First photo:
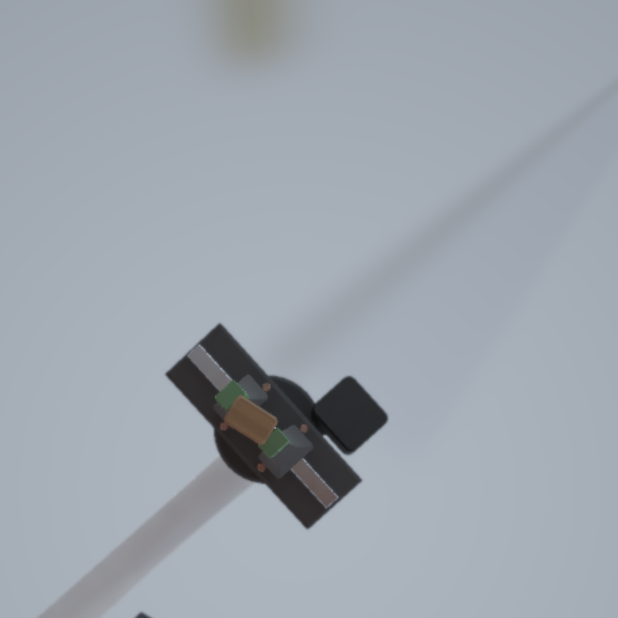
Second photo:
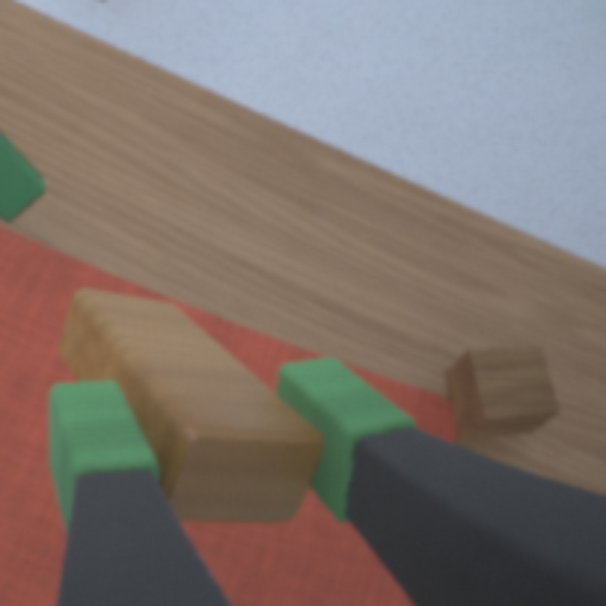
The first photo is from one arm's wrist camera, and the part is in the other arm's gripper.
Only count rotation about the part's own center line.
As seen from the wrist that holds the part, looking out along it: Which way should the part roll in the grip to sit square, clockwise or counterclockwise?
counterclockwise

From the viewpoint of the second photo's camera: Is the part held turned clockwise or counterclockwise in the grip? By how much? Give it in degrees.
clockwise, 15°

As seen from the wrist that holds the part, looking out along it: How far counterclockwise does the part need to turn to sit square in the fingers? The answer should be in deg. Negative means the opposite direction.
15

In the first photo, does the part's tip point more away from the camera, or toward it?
toward
